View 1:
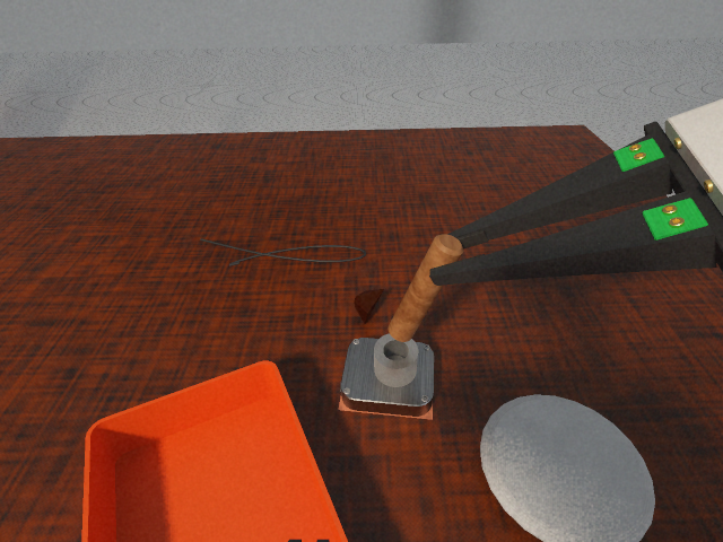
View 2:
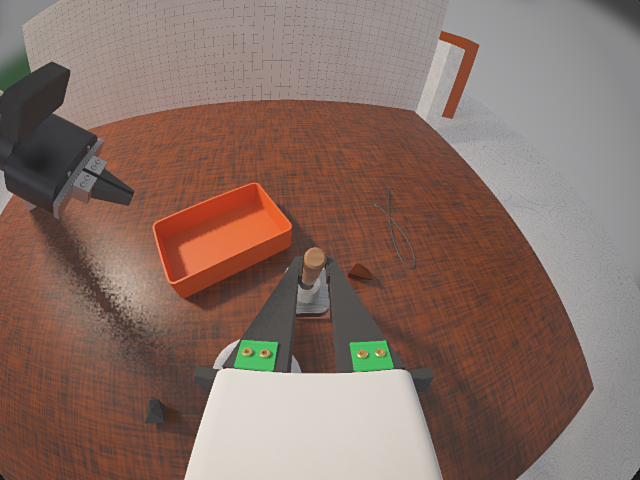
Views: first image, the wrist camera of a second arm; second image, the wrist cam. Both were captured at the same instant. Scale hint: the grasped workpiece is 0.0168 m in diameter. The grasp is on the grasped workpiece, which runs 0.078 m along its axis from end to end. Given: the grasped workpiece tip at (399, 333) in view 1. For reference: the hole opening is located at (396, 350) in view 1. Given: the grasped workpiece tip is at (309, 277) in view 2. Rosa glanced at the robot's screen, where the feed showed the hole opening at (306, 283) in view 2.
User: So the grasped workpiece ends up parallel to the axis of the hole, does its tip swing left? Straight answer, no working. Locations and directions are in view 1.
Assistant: No

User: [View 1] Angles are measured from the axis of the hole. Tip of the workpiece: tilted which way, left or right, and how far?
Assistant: 19° to the left

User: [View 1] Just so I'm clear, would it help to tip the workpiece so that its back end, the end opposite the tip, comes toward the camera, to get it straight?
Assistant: Yes

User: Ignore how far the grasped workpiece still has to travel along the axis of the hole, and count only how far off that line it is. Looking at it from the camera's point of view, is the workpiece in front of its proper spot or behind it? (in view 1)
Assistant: behind

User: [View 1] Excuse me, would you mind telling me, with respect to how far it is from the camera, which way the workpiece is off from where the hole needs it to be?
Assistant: Too far from the camera

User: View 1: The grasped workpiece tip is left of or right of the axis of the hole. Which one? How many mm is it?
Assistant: 1.8 mm right

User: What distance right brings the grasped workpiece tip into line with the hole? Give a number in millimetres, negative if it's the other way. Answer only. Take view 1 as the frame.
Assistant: -1.8
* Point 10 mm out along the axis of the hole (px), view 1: (396, 340)
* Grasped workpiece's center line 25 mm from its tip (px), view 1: (413, 308)
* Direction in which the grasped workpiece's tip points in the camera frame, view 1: [-0.30, 0.70, 0.65]
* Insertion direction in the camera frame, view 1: [0.03, 0.73, 0.68]
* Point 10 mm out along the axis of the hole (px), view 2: (306, 278)
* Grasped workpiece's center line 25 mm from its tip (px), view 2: (310, 272)
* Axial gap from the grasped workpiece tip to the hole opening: 15.3 mm
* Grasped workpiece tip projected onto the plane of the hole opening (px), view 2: (308, 284)
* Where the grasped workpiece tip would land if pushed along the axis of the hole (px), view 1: (398, 347)

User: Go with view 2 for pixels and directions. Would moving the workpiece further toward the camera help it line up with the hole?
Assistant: No
